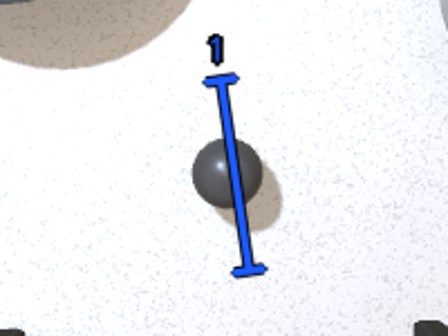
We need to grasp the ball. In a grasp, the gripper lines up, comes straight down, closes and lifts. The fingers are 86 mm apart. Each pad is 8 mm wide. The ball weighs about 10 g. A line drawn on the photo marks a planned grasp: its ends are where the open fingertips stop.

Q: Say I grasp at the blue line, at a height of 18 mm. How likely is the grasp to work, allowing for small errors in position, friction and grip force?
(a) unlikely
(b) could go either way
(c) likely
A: c
